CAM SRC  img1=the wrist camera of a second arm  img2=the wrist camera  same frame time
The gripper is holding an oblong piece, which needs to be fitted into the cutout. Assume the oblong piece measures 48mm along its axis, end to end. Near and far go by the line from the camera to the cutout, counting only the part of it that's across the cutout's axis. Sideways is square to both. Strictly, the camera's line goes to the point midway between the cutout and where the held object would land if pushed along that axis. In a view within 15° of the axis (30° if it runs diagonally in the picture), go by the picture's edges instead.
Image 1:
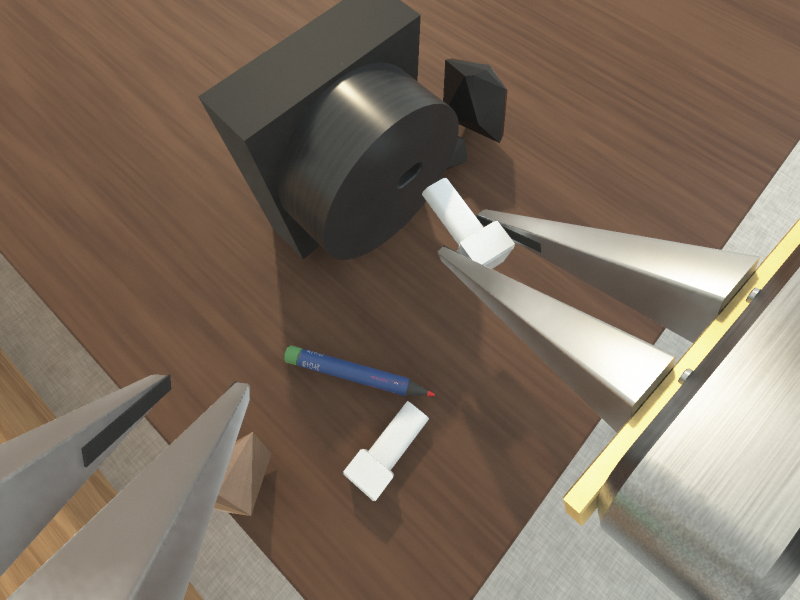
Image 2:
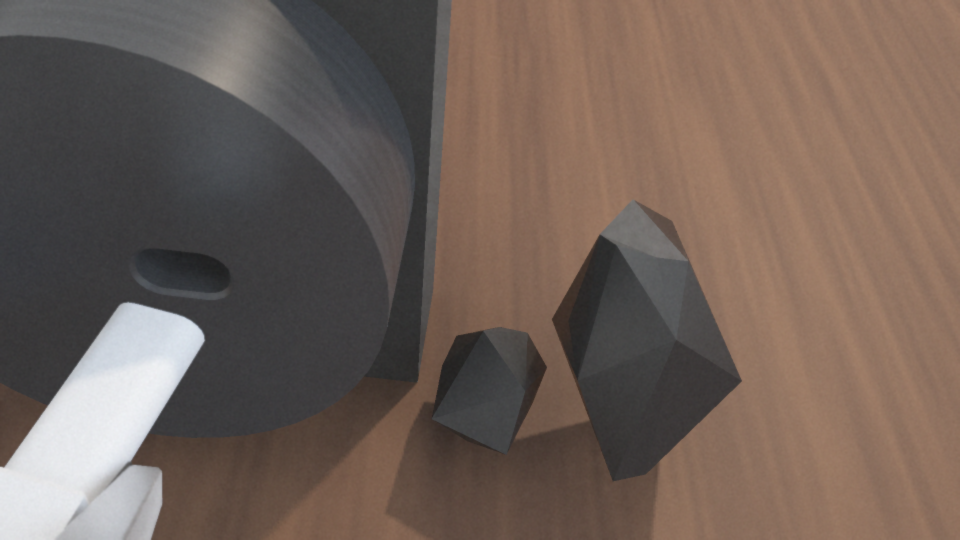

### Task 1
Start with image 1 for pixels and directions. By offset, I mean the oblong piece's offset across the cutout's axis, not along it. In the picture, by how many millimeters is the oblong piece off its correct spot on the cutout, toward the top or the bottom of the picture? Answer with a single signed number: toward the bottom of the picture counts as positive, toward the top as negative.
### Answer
-4 mm

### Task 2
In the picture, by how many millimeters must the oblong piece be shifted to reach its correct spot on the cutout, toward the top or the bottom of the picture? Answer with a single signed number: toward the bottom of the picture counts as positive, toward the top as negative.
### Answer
+4 mm

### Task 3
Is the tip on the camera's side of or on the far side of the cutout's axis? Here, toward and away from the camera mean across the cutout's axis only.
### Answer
Camera's side

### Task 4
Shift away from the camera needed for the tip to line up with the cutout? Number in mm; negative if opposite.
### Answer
3

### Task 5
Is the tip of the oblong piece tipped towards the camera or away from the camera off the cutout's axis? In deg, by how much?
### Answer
Away, 1°

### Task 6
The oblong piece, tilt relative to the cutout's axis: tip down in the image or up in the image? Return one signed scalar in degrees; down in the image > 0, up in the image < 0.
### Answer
-12

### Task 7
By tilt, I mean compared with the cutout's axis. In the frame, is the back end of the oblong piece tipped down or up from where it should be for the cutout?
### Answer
down

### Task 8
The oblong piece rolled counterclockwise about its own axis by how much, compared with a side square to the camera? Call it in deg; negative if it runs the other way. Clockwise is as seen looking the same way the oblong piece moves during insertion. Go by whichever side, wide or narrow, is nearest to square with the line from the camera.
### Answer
-22

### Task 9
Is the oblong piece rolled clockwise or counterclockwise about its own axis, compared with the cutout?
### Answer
Counterclockwise
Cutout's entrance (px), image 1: (409,175)
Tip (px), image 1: (434,186)
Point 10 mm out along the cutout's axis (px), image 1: (423,187)
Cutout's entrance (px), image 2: (181,274)
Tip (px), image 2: (161,324)
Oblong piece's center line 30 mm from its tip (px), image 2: (53,487)
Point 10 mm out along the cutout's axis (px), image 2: (162,316)
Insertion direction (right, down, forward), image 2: [0.08, -0.69, 0.72]
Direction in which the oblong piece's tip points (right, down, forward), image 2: [0.28, -0.71, 0.65]
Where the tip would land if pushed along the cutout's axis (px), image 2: (190,258)
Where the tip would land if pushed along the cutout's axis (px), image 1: (412,168)
